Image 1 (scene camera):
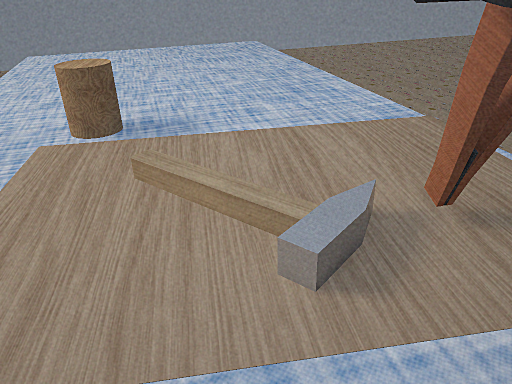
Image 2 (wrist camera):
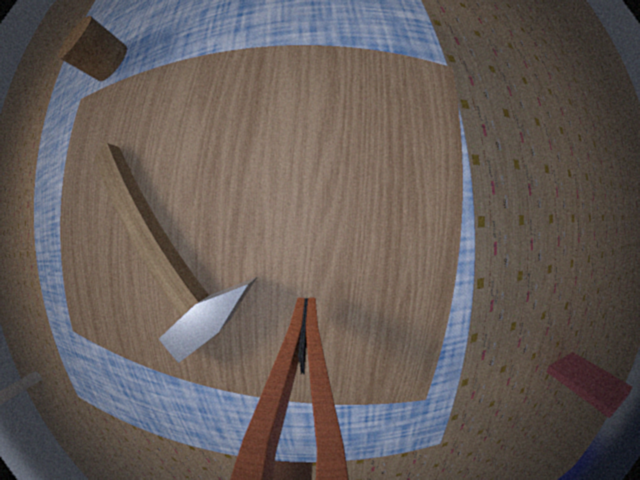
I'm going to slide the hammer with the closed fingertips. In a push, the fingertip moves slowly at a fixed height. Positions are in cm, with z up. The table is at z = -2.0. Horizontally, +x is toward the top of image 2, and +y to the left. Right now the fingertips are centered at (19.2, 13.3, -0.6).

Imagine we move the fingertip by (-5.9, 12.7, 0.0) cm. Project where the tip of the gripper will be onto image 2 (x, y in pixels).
(156, 361)

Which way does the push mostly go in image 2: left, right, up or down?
left

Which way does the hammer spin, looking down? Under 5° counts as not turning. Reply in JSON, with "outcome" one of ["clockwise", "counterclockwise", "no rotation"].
{"outcome": "clockwise"}

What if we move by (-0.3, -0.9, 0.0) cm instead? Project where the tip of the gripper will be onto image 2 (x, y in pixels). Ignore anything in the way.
(321, 312)
